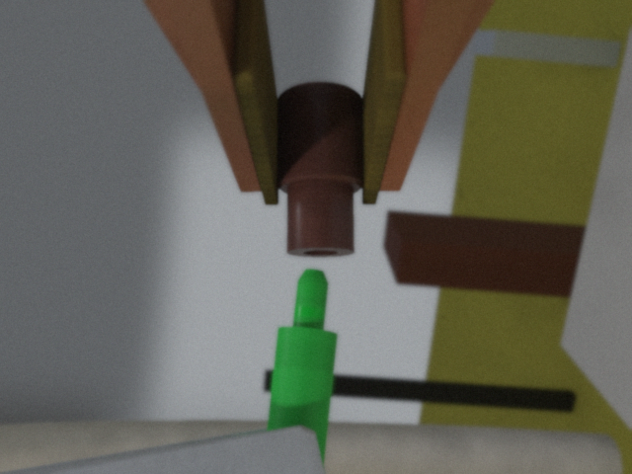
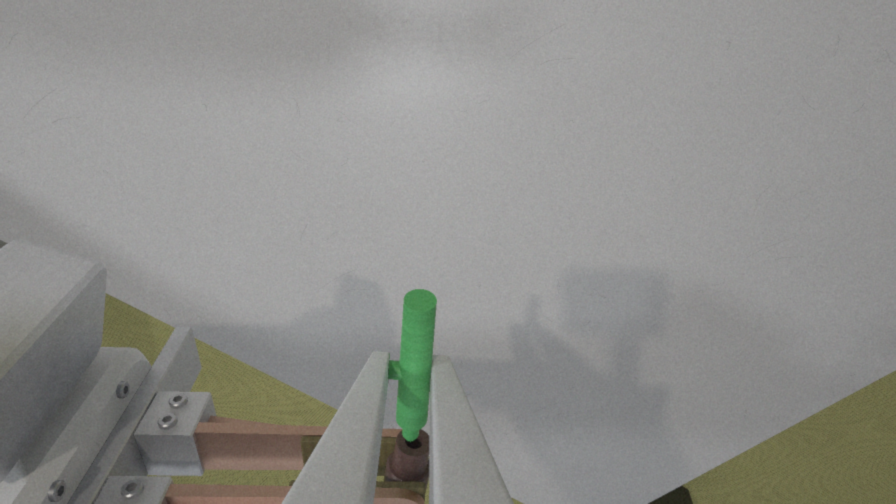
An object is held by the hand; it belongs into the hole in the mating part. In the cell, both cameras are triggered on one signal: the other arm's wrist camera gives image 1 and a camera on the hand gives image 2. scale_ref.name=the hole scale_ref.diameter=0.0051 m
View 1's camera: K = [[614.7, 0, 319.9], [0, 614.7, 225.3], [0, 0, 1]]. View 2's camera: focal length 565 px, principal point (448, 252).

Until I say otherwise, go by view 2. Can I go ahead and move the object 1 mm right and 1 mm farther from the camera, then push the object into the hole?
No. Swing the object's rear end 4 degrees right and 7 degrees farther from the camera, pivoting on its tip. Then make that move, and guide it straight in.
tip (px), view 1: (314, 270)
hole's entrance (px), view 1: (320, 252)
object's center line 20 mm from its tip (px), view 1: (298, 416)
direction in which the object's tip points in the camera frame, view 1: [0.10, -0.96, 0.27]
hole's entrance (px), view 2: (413, 441)
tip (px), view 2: (410, 436)
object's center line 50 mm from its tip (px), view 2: (420, 302)
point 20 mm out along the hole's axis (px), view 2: (424, 389)
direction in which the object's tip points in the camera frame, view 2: [-0.08, 0.79, 0.61]
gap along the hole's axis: 3 mm
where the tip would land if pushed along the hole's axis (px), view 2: (409, 443)
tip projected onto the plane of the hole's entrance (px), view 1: (314, 251)

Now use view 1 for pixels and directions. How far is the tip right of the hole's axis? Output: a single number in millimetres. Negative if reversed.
-1

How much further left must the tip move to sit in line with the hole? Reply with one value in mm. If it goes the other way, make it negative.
-1
